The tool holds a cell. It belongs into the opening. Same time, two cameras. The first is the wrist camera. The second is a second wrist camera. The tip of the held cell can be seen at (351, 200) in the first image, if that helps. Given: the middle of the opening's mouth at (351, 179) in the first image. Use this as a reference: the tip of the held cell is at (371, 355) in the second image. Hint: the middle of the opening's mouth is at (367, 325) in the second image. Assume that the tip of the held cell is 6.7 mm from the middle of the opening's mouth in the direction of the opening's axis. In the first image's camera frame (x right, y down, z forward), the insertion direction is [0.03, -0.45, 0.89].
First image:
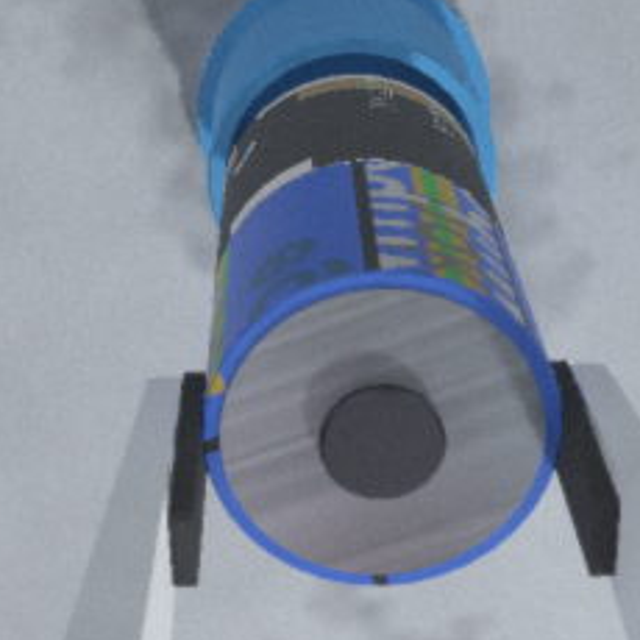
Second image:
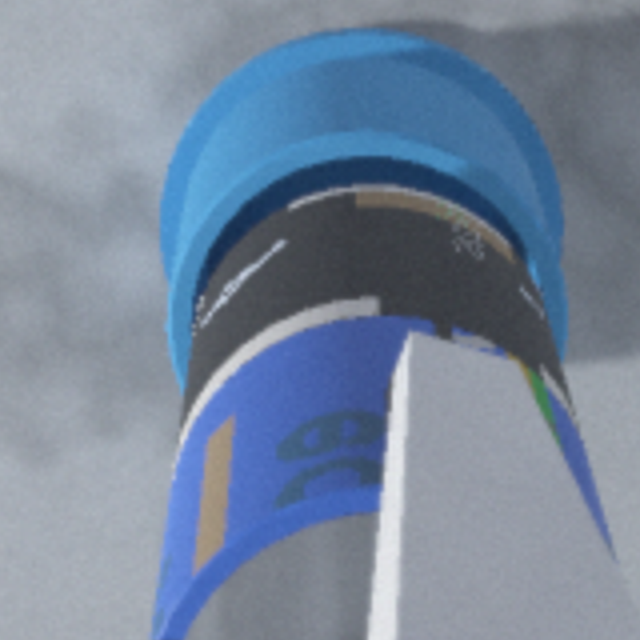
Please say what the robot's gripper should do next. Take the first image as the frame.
It's lined up and straight, so slide it straight in.
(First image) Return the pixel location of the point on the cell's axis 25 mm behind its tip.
(364, 300)
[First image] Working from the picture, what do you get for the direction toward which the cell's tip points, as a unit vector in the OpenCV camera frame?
[0.03, -0.45, 0.89]
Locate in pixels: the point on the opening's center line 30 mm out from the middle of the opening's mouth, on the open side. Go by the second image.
(379, 498)
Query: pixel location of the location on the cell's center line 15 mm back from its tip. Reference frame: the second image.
(377, 440)
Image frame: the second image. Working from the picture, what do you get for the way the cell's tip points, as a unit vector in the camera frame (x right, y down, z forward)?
[0.01, -0.25, 0.97]
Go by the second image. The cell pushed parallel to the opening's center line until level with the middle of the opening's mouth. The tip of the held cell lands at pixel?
(369, 322)
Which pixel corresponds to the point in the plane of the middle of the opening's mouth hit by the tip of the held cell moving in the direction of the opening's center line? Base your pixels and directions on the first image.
(349, 178)
